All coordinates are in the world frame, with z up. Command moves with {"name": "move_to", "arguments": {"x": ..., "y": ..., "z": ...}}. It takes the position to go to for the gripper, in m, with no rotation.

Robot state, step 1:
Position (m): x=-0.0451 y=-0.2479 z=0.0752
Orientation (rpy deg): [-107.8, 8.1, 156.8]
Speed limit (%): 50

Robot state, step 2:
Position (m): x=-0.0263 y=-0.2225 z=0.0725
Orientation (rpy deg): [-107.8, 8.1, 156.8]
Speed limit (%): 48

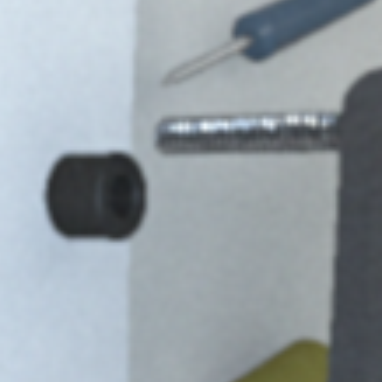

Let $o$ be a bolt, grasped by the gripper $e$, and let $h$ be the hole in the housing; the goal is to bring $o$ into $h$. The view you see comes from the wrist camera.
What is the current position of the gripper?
x=-0.0263 y=-0.2225 z=0.0725
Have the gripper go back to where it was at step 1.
{"name": "move_to", "arguments": {"x": -0.0451, "y": -0.2479, "z": 0.0752}}
